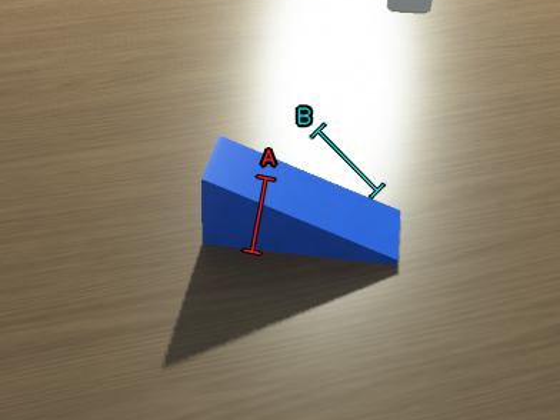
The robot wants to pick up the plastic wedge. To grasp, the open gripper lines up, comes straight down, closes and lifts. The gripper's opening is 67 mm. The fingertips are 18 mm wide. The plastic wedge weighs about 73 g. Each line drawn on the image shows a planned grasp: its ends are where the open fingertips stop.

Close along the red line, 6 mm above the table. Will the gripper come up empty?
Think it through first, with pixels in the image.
Open fingertips: (252, 251) and (265, 178)
Way in: clear.
The fingers overlap it by 26 mm from their tips.
Width at the pads: 43 mm
Once gripped, the pads press on it head-on.
Weight: about 73 g
Center of mass: (277, 205), 9 mm horizontally from the middle of where it's gripped
The pads can hold that.
Answer: No
